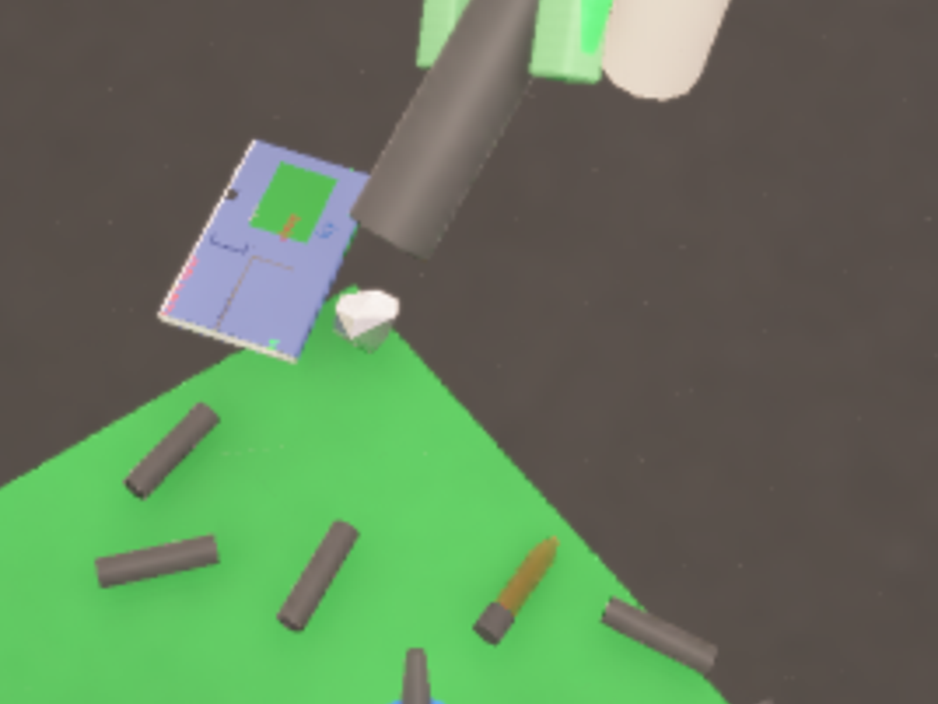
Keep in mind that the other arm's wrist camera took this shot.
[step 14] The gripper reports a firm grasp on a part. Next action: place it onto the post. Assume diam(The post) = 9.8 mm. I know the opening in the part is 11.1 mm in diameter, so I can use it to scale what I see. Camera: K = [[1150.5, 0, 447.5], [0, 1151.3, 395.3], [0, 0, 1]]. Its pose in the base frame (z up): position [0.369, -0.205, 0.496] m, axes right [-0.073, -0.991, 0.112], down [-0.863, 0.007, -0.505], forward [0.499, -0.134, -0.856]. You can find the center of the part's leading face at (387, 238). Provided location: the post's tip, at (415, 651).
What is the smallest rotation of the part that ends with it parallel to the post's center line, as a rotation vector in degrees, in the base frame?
[-17, 10, 25]

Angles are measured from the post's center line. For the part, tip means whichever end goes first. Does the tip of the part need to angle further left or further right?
Further right

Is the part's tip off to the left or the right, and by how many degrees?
The left, 31°

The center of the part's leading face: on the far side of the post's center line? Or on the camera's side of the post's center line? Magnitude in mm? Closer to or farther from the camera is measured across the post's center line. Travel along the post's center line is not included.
Far side, 6.8 mm

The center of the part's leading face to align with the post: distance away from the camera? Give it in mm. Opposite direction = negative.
-6.8

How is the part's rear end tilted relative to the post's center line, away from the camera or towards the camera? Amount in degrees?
Towards, 8 degrees

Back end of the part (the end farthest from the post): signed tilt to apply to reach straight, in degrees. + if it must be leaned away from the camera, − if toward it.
8°

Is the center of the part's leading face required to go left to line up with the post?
No

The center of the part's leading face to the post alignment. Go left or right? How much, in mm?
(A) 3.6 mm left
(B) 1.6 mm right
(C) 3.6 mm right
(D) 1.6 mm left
C

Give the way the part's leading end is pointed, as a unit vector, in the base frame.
[-0.61, 0.49, -0.63]

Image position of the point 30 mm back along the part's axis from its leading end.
(490, 59)

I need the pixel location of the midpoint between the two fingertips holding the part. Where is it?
(502, 74)

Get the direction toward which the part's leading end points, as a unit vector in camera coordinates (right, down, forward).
[-0.51, 0.84, 0.17]

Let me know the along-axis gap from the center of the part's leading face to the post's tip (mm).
61.2 mm

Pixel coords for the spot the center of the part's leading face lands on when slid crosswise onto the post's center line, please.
(411, 235)

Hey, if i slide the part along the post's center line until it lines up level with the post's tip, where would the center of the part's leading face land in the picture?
(392, 638)
